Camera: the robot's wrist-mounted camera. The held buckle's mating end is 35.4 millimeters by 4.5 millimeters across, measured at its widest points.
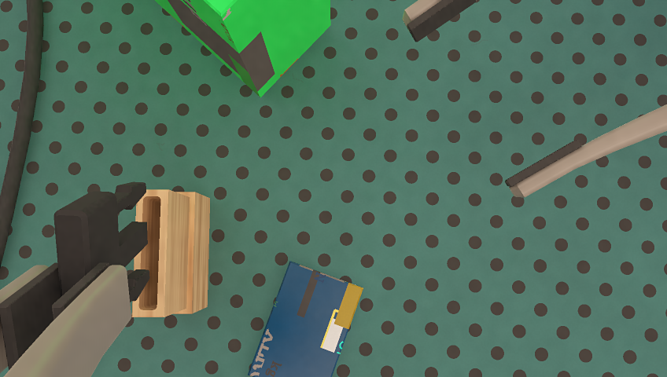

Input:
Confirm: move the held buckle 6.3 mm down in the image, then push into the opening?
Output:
Not yet. Swing the held buckle's rear end 20° up in the image, pivoting on its leading end. Turn it 3° counterclockwise, as seen from its rear end. Then make that move, and guide it straight in.

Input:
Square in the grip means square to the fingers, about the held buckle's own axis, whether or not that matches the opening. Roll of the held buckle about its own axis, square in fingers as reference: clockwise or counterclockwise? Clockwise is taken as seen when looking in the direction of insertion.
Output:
clockwise

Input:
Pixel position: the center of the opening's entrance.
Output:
[149, 252]

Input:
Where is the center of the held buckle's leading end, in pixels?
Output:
[140, 232]

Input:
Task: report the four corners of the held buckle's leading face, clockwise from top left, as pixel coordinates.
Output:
[130, 181], [145, 182], [149, 280], [135, 279]

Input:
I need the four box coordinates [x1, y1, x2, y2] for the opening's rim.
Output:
[138, 196, 160, 310]

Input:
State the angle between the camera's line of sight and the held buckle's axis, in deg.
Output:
27°

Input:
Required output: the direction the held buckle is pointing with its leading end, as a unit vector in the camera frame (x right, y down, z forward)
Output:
[0.00, -0.25, 0.97]

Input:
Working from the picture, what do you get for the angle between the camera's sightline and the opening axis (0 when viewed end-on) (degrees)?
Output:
19°

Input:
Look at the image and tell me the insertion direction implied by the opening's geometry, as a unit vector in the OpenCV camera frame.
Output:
[0.01, 0.11, 0.99]

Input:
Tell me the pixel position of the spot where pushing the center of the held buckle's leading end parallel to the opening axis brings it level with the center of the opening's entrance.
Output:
[150, 233]
